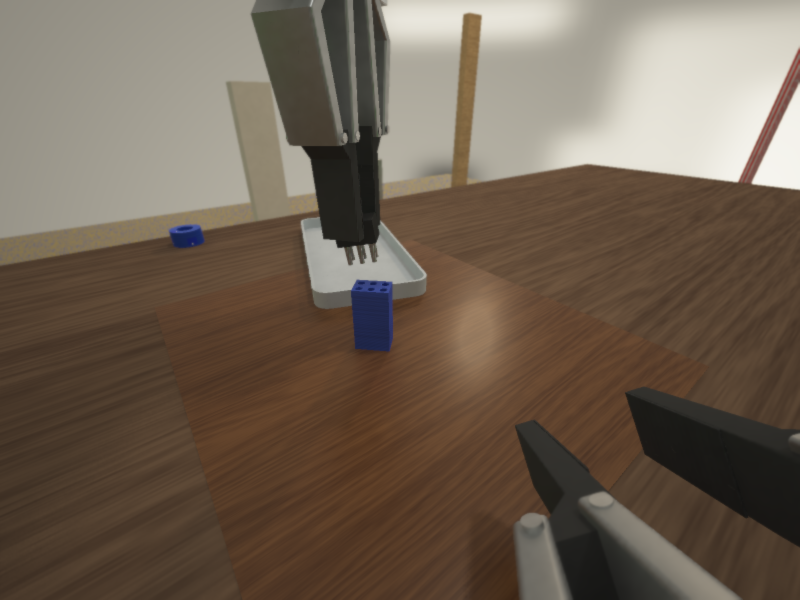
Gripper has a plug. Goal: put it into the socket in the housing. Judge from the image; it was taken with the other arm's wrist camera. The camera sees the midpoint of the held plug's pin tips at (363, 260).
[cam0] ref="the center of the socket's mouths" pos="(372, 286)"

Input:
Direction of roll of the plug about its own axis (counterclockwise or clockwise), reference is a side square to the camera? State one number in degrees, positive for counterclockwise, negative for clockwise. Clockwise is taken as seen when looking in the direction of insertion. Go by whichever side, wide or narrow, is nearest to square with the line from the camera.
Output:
-14
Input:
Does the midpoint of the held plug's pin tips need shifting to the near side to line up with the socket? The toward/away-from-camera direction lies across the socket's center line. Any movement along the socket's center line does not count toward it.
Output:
yes
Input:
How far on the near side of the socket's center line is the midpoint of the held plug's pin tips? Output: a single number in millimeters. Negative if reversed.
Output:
-12
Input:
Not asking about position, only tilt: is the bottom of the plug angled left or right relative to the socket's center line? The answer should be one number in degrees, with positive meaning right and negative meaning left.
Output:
+9
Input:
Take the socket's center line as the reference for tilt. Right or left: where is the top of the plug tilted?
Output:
left
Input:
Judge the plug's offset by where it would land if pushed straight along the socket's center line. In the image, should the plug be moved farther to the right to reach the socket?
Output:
Yes
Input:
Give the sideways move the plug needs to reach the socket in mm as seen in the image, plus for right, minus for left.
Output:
+5 mm
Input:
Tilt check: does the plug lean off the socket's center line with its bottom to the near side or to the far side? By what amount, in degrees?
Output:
near side, 1°
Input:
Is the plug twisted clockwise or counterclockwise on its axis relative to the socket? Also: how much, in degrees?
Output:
counterclockwise, 3°
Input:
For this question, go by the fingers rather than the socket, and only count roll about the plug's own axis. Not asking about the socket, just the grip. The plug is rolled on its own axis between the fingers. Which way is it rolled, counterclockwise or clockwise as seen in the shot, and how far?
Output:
Counterclockwise, 13°
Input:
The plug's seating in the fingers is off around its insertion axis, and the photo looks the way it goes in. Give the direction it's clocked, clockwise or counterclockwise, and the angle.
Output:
counterclockwise, 13°
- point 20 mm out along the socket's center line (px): (370, 257)
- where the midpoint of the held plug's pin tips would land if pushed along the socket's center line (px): (364, 278)
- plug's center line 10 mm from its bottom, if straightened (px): (362, 246)
